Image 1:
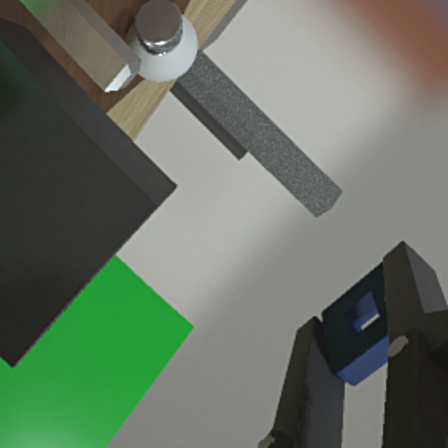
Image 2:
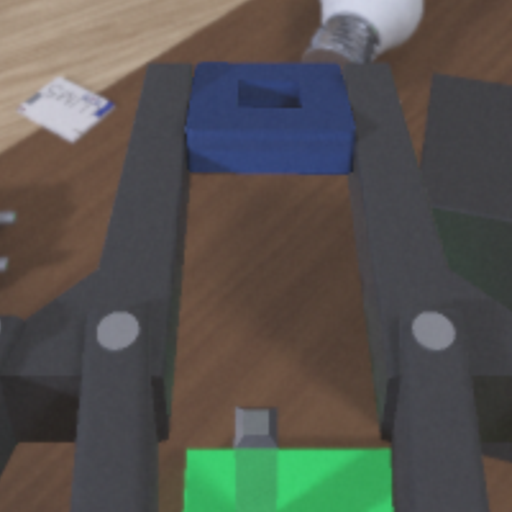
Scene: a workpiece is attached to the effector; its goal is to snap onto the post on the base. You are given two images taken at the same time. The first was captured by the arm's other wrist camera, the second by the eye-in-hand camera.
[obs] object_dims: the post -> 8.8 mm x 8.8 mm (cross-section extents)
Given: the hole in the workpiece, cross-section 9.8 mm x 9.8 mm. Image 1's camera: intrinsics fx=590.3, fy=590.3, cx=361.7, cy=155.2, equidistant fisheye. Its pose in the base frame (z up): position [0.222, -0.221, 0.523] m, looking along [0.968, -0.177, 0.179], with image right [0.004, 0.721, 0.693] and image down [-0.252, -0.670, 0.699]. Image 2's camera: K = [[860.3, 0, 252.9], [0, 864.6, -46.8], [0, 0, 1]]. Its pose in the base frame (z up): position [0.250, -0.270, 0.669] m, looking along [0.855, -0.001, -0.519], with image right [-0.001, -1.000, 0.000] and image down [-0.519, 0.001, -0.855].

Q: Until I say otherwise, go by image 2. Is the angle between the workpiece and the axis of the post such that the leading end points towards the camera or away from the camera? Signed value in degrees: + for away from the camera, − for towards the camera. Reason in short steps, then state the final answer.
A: Leading end at (268, 135)
10 mm back along its center line: (269, 75)
If it were straight, that would be at (269, 85)
The difference has a component of 11.5 px away from the camera
At about 4.28 px/mm, that's 11.5 / 4.28 = 2.7 mm
Its tail end leans asin(2.7 / 10) = 16° that way, so its leading end points towards the camera
Final answer: -16
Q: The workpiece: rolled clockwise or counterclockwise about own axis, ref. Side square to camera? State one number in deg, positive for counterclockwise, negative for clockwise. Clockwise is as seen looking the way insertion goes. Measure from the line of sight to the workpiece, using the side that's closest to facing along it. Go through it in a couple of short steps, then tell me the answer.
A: Across its leading end, its midline runs from (191, 134) to (345, 135)
Square to the camera, that would run from (191, 133) to (345, 136)
So it's rolled about 1° counterclockwise
Final answer: 1
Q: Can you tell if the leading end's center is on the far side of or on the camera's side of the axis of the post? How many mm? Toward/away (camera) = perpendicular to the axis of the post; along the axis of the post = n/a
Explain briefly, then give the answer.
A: Image 2: leading end at (268, 135), post at (256, 422)
Image 1: leading end at (360, 315), post at (128, 80)
Let g be the gap along the axis, d the offset away from image 2's camera, and s the offset to the right in image 2
s ≈ 1.8 mm
In image 2 it looks 39.1 mm out along the axis: 0.5 g + 0.86 d - 0.01 s = 39.1
In image 1 it looks 77.4 mm out along the axis: 0.98 g + 0.18 d + 0.07 s = 77.4
Solving: g = 78.9 mm, d = -0.4 mm
Final answer: camera's side, 0.4 mm
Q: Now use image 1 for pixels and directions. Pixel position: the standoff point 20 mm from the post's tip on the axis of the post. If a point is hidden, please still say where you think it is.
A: (188, 141)
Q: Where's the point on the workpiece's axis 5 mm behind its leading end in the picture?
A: (373, 324)
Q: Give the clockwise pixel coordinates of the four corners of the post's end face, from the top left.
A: (131, 73), (139, 71), (125, 86), (117, 90)
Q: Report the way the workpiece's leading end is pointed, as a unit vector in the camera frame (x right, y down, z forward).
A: [-0.66, -0.61, -0.43]
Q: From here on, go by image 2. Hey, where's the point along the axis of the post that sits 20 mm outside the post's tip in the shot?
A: (256, 362)
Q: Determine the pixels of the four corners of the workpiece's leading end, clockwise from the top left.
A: (196, 101), (338, 102), (354, 175), (186, 174)
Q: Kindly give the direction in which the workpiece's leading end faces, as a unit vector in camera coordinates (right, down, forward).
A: [-0.01, 0.96, 0.27]
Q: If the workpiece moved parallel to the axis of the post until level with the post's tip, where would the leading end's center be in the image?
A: (265, 425)
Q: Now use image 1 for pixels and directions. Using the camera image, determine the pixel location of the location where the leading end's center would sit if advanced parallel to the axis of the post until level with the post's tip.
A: (122, 86)
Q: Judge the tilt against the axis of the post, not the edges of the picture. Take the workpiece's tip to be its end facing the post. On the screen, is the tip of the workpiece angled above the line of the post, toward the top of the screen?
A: No
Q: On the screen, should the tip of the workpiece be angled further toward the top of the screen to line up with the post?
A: Yes
